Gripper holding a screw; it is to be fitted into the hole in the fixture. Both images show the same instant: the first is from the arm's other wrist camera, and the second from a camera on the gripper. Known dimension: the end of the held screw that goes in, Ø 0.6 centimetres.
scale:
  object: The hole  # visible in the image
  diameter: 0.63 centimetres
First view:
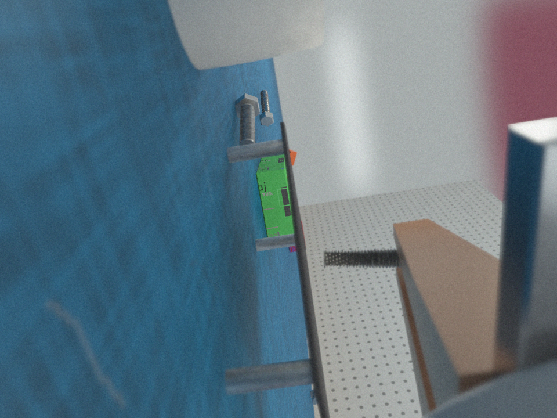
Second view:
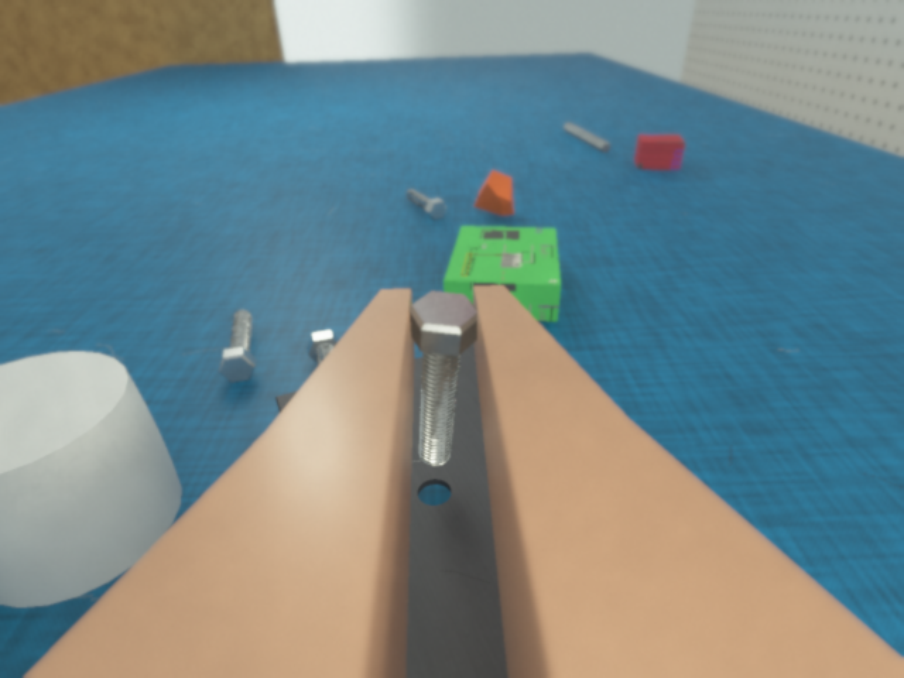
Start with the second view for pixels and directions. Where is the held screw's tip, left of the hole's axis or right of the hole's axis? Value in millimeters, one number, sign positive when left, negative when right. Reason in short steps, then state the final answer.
Tip at (434, 453), hole at (434, 492)
Gap along the axis ≈ 5.6 mm
Pushed straight in, it lands at (435, 475)
Its miss has a component of 2.4 px right
Scale that way ≈ 5.41 px/mm
Offset = 2.4 / 5.41 = 0.4 mm
So: -0.4
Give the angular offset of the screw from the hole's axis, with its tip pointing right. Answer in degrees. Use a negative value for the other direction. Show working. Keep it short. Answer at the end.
Tip at (434, 453)
30 mm back along its center line: (443, 322)
If it were straight, that would be at (426, 309)
The difference has a component of 16.4 px right
At about 6.75 px/mm, that's 16.4 / 6.75 = 2.4 mm
Its back end leans asin(2.4 / 30) = 5° that way, so its tip points left
So: -5
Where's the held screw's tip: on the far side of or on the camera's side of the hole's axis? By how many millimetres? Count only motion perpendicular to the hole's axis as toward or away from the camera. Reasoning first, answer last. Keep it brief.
The second view: tip at (434, 453), hole at (434, 492)
The first view: tip at (324, 258), hole at (306, 268)
Let g be the gap along the axis, d the offset away from the second view's camera, and s the offset to the right in the second view
s ≈ 0.4 mm
In the second view it looks 6.7 mm out along the axis: 0.66 g + 0.75 d = 6.7
In the first view it looks 5.6 mm out along the axis: 1.0 g + 0.01 d + 0.01 s = 5.6
Solving: g = 5.6 mm, d = 4.0 mm
So: far side, 4.0 mm
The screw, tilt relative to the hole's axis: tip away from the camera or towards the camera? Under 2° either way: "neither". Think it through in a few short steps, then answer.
If it were straight, the screw would be seen about 46° from end-on
It's seen about 39° from end-on
Its back end leans 46 - 39 = 7° towards the camera, so its tip points away from the camera
So: away
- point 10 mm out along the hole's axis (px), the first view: (340, 263)
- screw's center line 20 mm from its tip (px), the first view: (392, 258)
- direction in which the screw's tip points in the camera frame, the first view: [-0.99, 0.02, 0.13]
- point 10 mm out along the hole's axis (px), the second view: (432, 452)
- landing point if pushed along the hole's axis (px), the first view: (305, 261)
